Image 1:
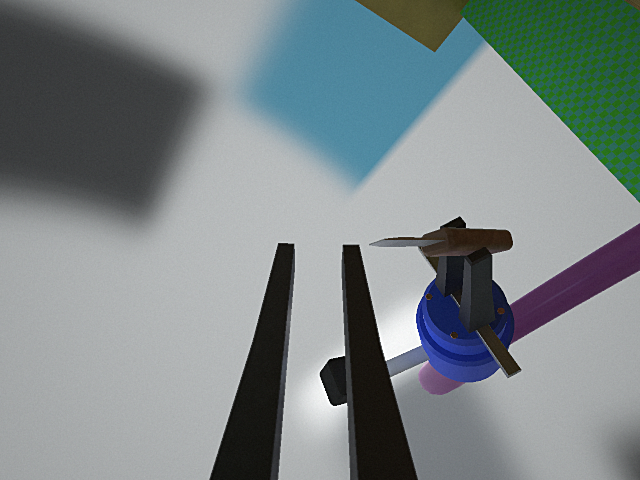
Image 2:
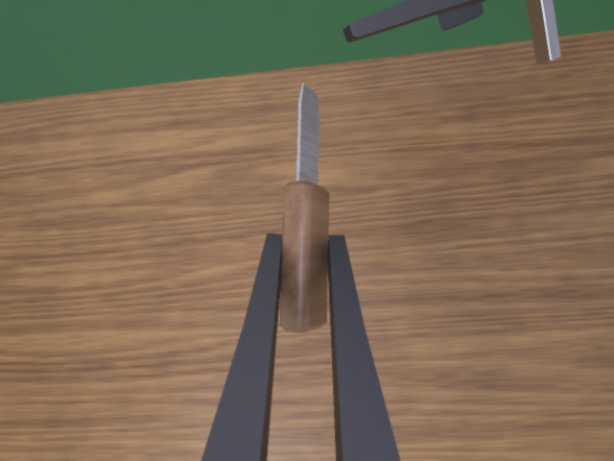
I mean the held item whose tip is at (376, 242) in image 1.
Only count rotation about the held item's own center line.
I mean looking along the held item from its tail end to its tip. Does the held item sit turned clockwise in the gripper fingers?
no
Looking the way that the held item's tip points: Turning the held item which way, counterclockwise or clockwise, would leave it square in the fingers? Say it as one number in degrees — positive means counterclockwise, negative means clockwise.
-30
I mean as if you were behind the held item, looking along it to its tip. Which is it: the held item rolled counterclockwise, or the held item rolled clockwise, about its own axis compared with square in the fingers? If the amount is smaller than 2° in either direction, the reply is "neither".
counterclockwise
